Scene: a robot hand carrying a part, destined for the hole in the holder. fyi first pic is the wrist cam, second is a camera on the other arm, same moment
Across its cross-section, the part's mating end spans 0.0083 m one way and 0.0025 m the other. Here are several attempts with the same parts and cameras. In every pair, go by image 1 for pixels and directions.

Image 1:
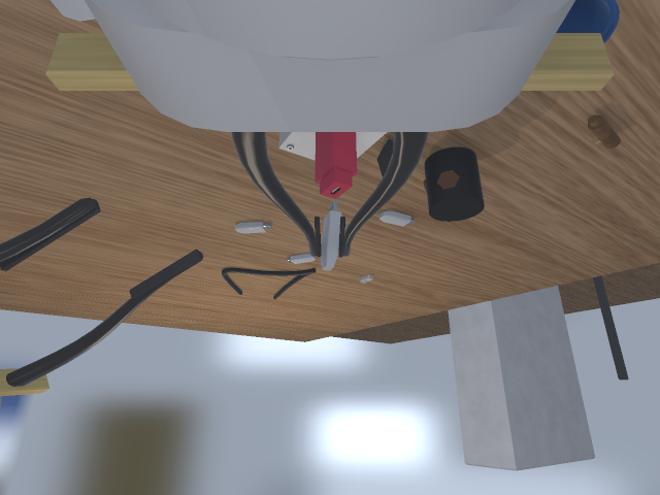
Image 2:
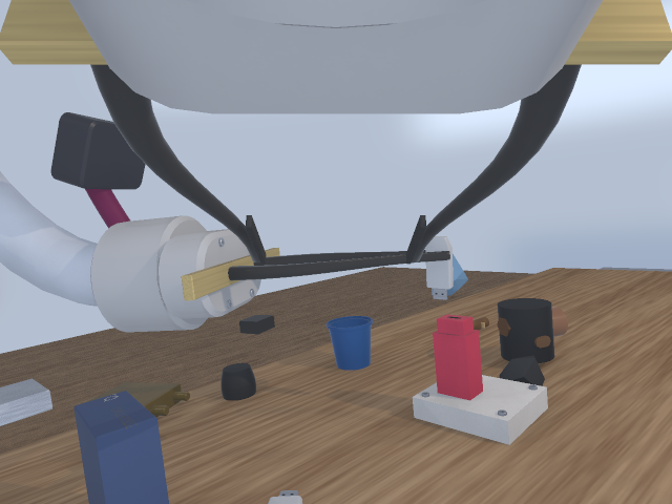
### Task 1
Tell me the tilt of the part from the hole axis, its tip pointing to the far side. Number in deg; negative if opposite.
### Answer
-3

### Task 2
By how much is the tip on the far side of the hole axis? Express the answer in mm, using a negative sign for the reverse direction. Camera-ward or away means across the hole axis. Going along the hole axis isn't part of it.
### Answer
-7

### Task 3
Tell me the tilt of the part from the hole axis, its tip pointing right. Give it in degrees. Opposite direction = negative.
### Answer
+5

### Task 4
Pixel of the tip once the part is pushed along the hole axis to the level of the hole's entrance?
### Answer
(334, 184)

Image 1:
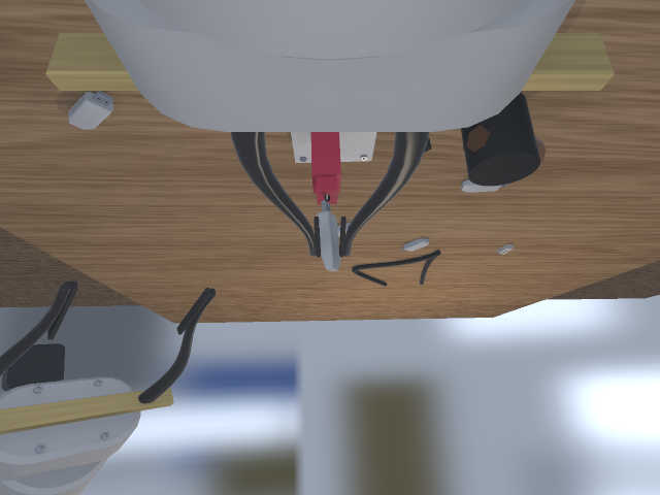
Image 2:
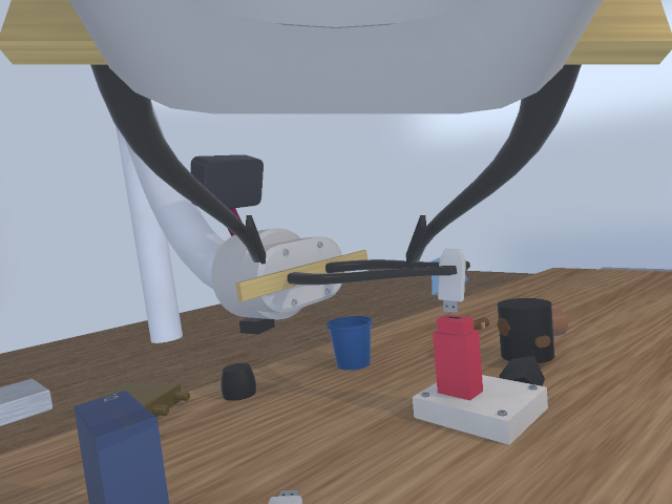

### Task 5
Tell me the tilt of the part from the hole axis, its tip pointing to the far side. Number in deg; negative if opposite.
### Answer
-6

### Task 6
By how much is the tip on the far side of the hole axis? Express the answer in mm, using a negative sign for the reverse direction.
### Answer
-2

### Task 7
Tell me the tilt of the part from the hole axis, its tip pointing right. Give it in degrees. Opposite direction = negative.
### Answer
-4

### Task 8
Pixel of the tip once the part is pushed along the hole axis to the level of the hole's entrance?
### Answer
(325, 196)
